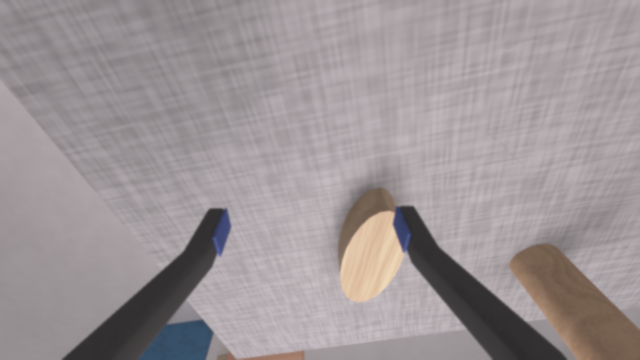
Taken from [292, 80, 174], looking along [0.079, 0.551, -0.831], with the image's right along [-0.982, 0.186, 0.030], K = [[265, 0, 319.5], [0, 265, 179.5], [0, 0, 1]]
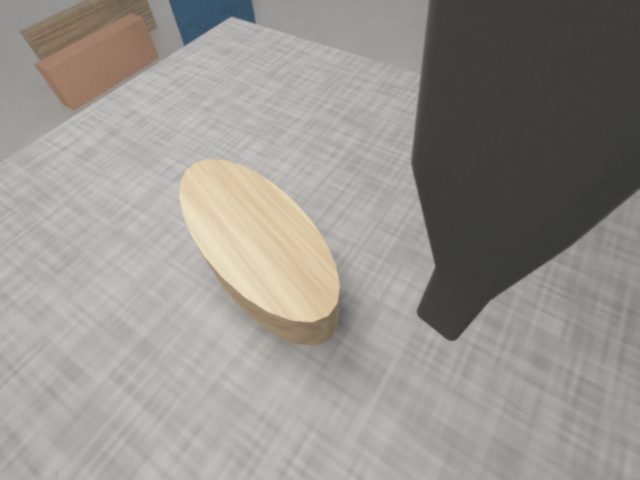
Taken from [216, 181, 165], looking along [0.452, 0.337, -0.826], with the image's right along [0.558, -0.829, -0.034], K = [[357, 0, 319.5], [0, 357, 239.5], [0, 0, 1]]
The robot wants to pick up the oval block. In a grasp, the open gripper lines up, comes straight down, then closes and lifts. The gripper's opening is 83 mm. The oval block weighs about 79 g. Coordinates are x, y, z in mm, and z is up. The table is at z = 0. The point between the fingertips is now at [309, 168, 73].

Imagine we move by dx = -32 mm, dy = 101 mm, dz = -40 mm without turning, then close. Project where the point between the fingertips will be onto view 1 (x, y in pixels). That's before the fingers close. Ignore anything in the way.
[374, 267]

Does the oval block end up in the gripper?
No
